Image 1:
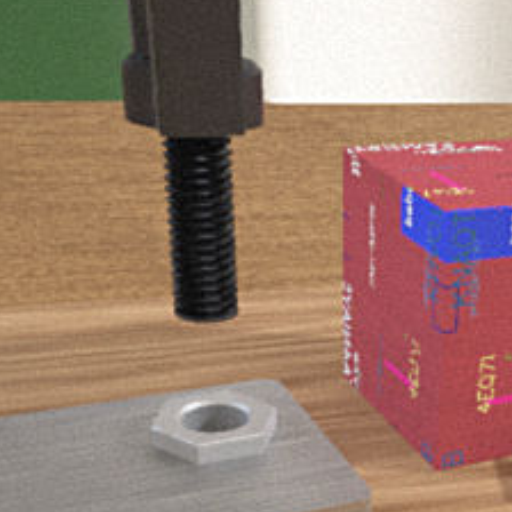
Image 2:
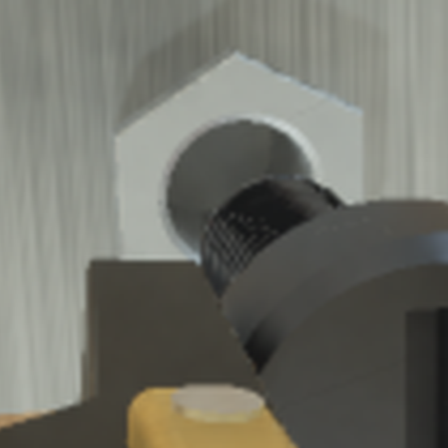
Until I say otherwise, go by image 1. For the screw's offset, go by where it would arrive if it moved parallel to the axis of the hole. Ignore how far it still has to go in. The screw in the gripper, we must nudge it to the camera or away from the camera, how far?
Away from the camera, 1 mm.
